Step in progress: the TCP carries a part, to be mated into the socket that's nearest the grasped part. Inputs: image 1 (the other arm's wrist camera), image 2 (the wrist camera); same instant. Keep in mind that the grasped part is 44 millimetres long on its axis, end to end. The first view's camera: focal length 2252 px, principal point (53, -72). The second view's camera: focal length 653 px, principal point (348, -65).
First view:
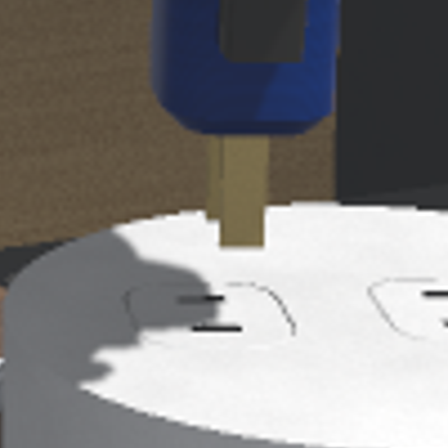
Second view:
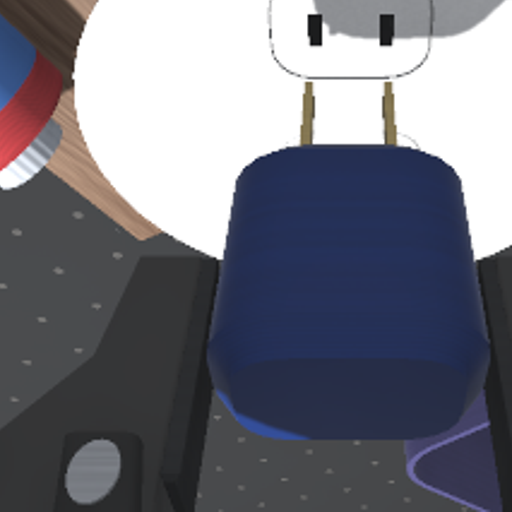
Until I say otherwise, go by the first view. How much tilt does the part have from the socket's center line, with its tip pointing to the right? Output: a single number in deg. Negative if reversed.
-1.0
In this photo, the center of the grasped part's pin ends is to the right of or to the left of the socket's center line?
right
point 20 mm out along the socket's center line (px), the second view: (352, 116)
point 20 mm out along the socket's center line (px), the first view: (211, 181)
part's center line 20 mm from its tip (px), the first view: (239, 100)
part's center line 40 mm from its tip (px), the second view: (348, 358)
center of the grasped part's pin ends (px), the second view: (348, 94)
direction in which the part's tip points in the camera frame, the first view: [-0.03, 0.98, 0.17]
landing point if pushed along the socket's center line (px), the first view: (231, 314)
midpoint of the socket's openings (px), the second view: (350, 30)
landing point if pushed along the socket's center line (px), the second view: (347, 45)
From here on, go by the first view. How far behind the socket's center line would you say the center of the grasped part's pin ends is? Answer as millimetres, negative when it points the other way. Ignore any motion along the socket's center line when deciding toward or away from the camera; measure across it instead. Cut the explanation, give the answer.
0
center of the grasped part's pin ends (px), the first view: (233, 234)
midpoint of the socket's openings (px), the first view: (208, 313)
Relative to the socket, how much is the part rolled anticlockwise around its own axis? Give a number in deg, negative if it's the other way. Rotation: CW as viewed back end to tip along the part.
-0.1
